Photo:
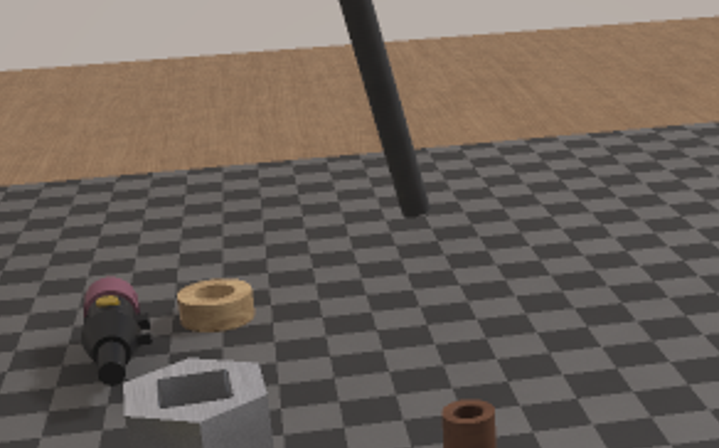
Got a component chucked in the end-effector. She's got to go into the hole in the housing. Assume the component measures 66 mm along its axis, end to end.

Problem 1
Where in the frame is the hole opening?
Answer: [468, 411]
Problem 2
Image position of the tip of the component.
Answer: [416, 210]
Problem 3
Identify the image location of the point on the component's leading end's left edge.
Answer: [402, 214]
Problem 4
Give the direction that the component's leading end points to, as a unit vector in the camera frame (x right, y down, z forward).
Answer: [0.23, 0.82, 0.52]
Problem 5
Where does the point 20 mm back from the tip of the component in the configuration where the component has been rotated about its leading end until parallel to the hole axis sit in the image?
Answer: [406, 67]
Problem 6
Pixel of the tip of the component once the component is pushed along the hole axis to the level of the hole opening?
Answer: [429, 401]
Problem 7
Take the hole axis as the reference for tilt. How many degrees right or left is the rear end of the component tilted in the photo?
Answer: 11° left.
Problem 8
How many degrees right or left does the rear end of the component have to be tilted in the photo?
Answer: 11° right.
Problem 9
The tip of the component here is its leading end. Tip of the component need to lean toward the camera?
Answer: Yes
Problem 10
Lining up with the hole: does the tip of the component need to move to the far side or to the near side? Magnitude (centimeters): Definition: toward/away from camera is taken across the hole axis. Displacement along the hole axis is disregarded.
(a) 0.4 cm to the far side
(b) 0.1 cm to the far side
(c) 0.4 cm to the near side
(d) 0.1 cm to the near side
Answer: c
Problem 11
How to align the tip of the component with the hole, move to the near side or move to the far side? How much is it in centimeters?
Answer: near side, 0.4 cm
